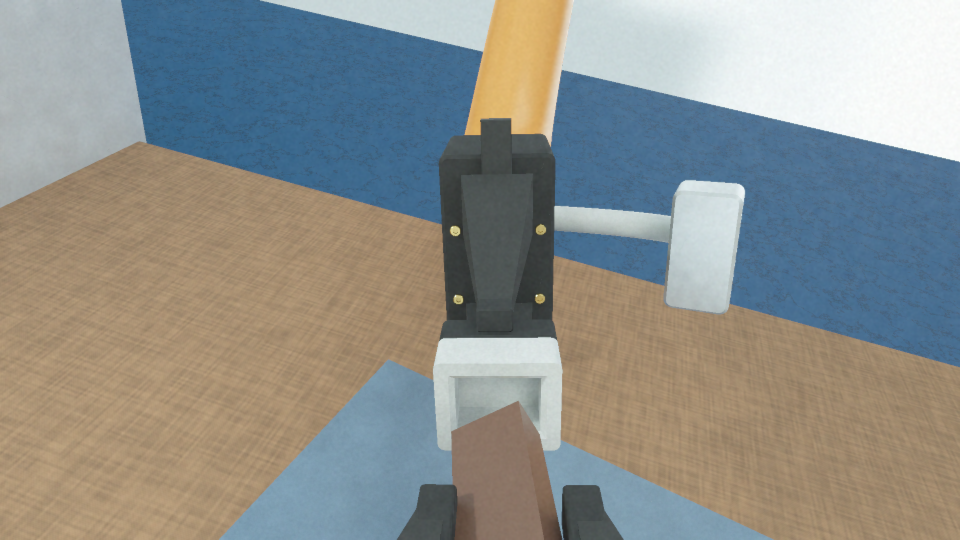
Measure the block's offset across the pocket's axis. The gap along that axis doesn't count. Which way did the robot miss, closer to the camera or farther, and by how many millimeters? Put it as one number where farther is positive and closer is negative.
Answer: -6.9 mm

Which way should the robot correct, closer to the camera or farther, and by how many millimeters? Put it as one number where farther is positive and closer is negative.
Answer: +6.9 mm

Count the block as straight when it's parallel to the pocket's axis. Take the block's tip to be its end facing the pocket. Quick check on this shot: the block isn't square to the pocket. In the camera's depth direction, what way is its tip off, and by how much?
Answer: Toward the camera, 4°

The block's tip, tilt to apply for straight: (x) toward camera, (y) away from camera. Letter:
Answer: y

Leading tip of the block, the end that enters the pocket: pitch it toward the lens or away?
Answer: Away

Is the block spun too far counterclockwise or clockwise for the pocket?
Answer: Counterclockwise

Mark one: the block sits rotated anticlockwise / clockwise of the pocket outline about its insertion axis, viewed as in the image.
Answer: anticlockwise

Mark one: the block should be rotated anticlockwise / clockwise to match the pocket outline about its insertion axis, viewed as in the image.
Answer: clockwise

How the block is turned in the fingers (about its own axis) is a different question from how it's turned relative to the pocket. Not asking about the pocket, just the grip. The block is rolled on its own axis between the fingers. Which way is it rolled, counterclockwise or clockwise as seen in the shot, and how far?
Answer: Counterclockwise, 26°

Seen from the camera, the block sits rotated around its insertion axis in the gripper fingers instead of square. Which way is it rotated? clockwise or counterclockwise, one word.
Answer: counterclockwise

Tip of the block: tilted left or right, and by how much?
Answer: Left by 6°
